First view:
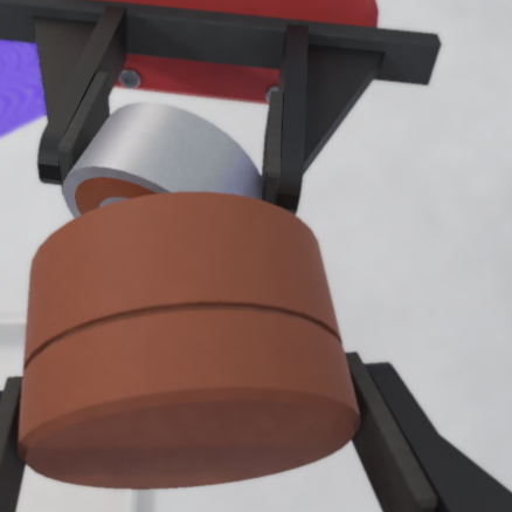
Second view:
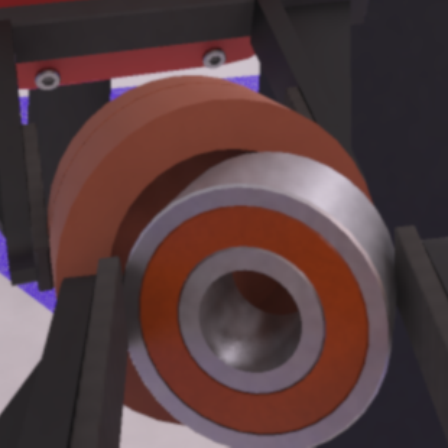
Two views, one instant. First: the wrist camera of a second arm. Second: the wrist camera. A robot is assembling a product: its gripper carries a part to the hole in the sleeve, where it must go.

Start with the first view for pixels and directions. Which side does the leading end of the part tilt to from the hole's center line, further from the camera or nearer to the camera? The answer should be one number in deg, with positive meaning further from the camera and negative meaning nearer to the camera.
1
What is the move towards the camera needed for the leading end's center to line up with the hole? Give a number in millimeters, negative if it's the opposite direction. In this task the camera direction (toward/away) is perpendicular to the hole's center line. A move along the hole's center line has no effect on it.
-1
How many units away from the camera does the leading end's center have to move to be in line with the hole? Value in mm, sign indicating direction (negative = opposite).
1
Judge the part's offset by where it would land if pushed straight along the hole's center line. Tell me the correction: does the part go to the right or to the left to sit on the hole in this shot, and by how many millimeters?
To the right, 4 millimeters
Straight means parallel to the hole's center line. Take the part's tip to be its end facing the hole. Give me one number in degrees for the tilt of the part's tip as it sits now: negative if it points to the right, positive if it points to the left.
+30°
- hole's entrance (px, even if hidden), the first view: (176, 275)
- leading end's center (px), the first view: (144, 231)
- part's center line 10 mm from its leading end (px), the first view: (174, 181)
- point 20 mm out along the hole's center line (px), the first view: (167, 164)
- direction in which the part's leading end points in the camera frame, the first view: [-0.43, 0.74, -0.52]
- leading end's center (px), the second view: (275, 270)
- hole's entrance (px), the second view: (226, 263)
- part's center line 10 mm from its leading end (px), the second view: (256, 308)
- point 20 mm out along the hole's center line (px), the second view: (277, 336)
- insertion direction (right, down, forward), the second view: [-0.28, -0.07, 0.96]
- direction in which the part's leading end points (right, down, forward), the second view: [0.23, -0.09, 0.97]
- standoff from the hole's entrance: 7 mm
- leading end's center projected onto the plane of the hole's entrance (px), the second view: (258, 250)
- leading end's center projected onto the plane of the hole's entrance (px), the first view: (146, 273)
